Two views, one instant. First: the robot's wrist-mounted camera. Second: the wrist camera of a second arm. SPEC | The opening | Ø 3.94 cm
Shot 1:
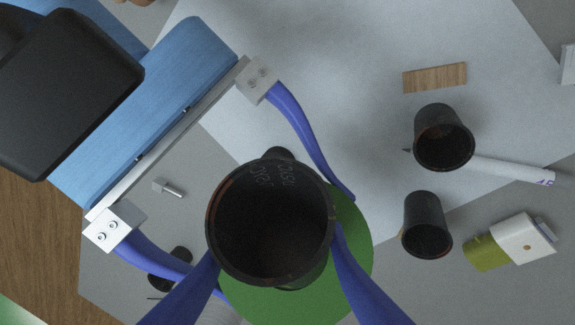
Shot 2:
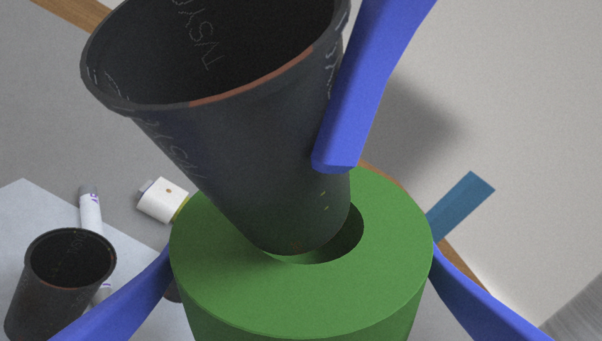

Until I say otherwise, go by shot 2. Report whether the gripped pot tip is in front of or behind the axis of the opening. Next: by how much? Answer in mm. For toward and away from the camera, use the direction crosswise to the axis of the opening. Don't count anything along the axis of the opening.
In front, 2.8 mm
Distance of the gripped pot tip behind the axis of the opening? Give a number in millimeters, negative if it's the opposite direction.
-2.8
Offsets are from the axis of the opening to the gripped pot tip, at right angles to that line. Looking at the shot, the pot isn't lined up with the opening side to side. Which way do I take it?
Right
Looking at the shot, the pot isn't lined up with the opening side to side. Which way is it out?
Left
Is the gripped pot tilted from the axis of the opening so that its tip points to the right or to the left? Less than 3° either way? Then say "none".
Right
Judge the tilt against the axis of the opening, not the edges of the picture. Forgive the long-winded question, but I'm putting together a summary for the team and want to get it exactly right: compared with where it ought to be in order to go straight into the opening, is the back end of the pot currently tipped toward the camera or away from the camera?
Toward
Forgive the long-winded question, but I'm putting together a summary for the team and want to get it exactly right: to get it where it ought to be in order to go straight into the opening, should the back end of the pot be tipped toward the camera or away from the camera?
Away
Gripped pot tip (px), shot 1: (292, 249)
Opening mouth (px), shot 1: (289, 254)
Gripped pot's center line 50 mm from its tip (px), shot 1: (274, 224)
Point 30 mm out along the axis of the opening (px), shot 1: (291, 272)
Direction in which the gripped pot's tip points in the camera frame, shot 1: [0.14, 0.45, 0.88]
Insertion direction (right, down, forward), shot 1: [-0.02, 0.04, 1.00]
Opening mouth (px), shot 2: (305, 219)
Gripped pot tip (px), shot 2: (292, 199)
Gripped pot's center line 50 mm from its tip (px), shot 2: (236, 68)
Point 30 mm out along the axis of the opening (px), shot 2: (306, 140)
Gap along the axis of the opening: 11.0 mm
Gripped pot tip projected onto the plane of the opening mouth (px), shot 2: (292, 225)
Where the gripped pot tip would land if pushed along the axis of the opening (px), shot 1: (291, 244)
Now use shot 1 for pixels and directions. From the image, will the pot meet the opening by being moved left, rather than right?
Yes
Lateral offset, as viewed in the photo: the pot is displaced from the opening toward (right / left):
Right
